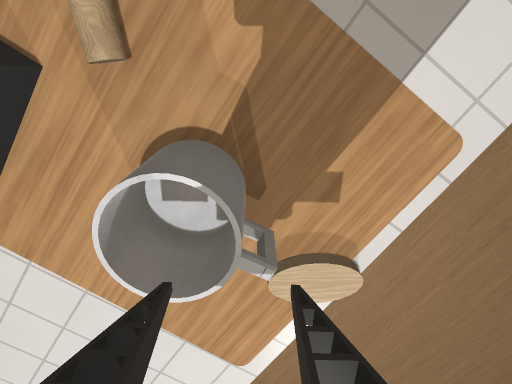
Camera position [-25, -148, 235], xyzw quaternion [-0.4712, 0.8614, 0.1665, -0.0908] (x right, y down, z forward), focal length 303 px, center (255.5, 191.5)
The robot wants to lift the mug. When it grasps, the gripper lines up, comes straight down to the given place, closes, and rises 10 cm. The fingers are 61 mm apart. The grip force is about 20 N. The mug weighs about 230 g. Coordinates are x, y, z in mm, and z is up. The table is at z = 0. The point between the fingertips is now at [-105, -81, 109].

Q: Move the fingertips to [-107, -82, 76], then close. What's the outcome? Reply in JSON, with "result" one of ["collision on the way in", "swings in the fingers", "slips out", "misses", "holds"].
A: {"result": "holds"}

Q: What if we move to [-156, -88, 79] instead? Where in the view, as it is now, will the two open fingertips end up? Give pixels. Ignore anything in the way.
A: [241, 305] and [334, 306]

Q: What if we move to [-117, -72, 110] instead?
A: [171, 309] and [287, 312]

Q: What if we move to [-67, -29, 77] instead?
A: [78, 246] and [179, 248]

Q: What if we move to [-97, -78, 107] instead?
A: [157, 277] and [276, 279]

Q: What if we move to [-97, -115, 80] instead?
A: [222, 218] and [328, 220]

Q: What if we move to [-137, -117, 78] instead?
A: [262, 263] and [361, 265]

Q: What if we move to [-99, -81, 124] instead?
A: [155, 299] and [287, 302]
